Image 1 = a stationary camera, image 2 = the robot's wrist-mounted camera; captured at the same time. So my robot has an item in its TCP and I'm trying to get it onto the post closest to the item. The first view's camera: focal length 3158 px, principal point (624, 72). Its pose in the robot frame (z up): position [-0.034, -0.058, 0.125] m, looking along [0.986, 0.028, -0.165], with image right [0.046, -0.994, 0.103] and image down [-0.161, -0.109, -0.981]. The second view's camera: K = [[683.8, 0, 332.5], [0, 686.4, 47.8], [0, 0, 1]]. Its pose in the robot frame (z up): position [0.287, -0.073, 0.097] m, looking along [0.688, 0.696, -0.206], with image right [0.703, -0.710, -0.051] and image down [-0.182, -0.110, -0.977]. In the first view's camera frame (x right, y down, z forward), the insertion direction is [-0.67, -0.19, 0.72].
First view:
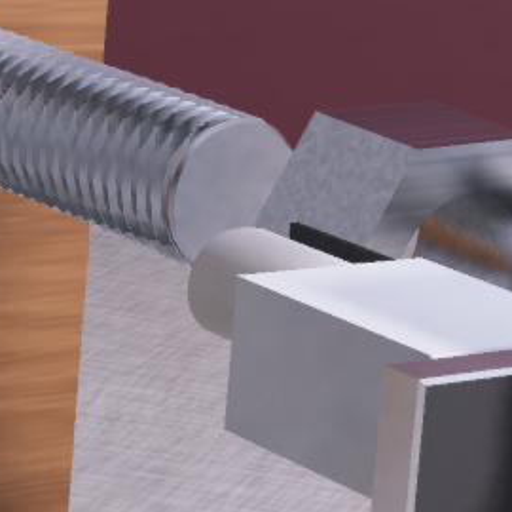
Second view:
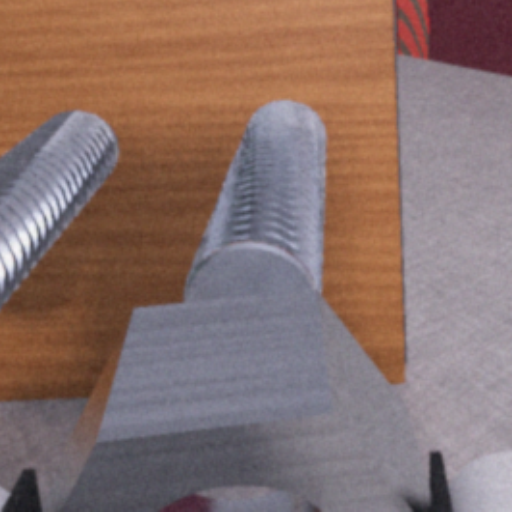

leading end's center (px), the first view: (355, 238)
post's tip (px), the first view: (236, 196)
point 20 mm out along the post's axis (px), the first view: (336, 234)
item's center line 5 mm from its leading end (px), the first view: (385, 250)
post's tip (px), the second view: (251, 307)
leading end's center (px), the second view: (239, 425)
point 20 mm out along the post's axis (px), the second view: (230, 411)
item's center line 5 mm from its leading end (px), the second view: (238, 463)
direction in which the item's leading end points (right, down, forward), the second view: [-0.10, -0.26, 0.96]
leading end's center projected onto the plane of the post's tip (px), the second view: (260, 307)
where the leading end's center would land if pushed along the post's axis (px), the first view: (245, 196)

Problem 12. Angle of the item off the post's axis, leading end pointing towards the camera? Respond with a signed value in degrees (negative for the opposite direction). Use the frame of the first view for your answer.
7

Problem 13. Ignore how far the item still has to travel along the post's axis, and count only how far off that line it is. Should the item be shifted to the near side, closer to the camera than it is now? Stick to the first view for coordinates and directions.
Yes
